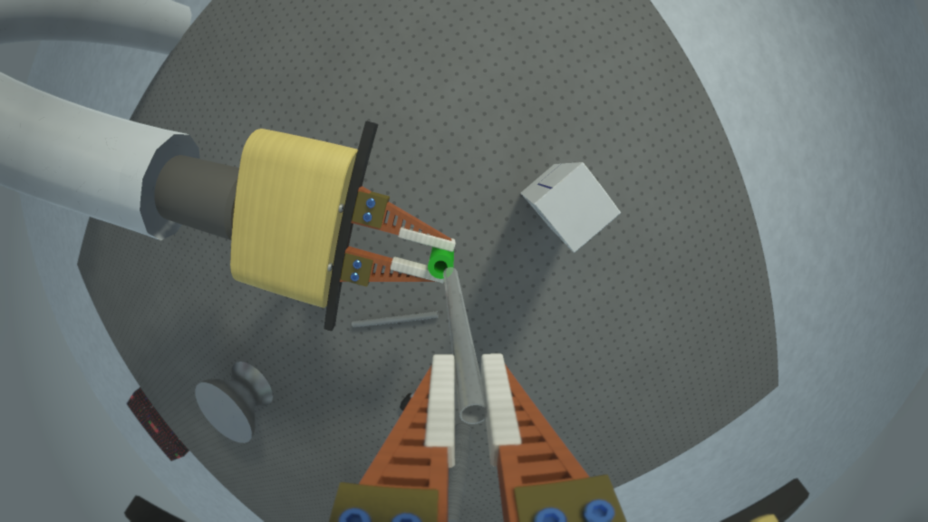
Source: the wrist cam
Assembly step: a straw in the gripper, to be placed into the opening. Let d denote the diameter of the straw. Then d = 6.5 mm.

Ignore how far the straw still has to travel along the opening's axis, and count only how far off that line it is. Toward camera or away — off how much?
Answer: 6 mm toward the camera.

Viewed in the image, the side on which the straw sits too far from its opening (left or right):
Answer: Right

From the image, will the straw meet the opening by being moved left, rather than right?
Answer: Yes

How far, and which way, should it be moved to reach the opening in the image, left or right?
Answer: 5 mm left

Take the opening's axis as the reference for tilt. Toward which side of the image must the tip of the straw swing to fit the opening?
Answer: Right

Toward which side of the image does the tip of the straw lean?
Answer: Left
